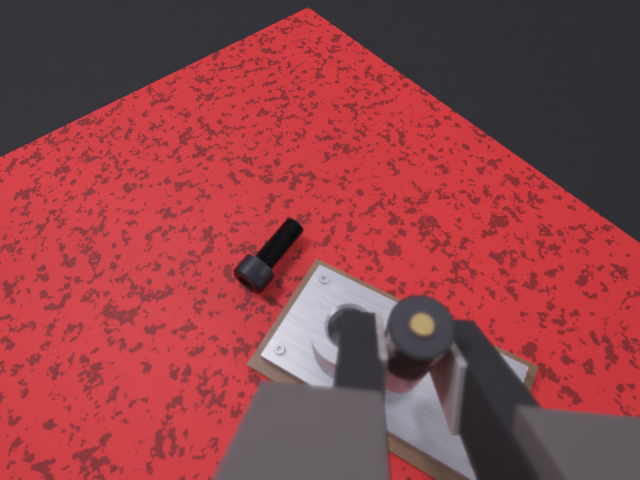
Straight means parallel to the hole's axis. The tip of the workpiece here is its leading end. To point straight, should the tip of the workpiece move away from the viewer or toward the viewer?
toward
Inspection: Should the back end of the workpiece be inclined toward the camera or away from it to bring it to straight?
The back end should be inclined 5° away from the camera.
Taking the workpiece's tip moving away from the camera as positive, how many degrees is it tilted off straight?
5°
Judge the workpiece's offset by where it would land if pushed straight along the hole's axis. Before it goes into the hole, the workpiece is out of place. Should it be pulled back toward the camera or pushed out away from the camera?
Pushed out
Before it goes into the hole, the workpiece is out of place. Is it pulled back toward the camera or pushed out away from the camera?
Pulled back
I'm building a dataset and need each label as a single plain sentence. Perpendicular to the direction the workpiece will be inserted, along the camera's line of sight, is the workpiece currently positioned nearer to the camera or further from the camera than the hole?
It is positioned nearer to the camera.
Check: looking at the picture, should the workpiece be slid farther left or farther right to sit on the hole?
Farther left
